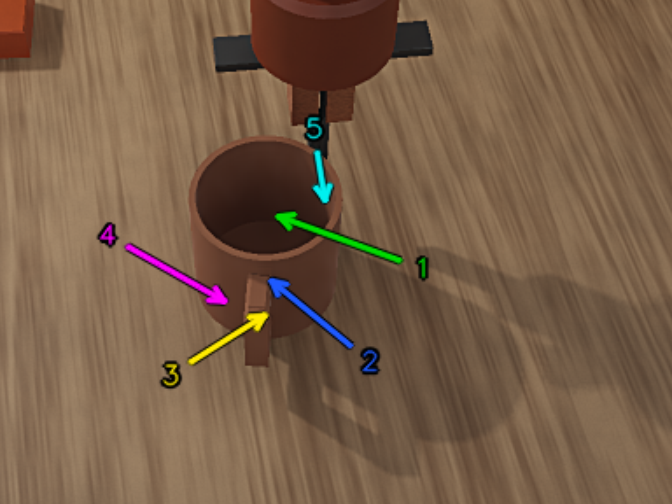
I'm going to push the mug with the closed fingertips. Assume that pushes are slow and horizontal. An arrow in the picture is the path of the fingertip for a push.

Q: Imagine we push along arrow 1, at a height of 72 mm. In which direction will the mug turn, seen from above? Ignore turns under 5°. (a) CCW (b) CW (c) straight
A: c
